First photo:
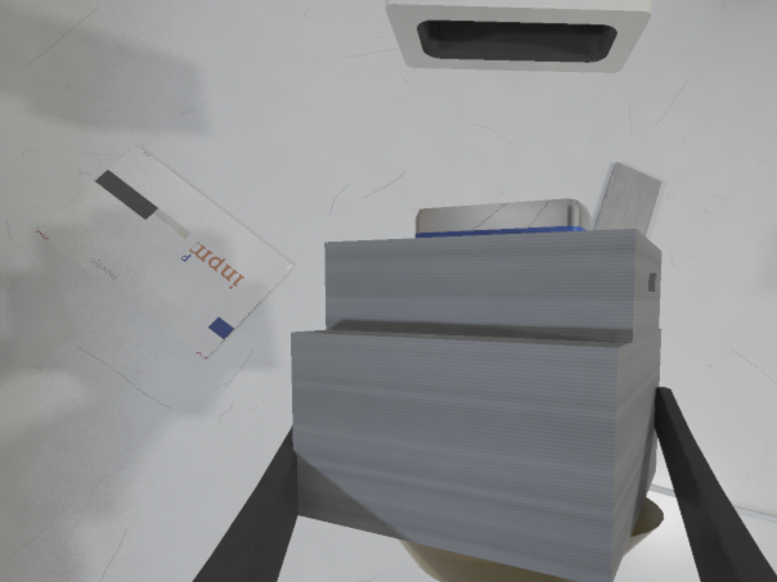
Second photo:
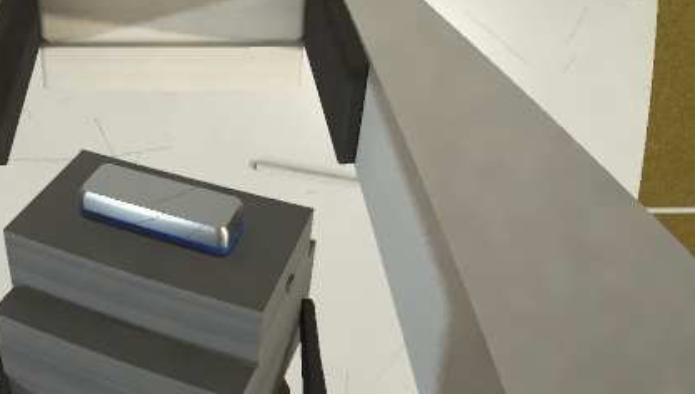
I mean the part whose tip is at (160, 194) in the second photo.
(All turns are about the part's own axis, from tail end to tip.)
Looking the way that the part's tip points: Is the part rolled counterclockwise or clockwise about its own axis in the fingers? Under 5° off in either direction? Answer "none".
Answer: Counterclockwise
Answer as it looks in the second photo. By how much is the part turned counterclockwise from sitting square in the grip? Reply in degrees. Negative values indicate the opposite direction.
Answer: -24.5
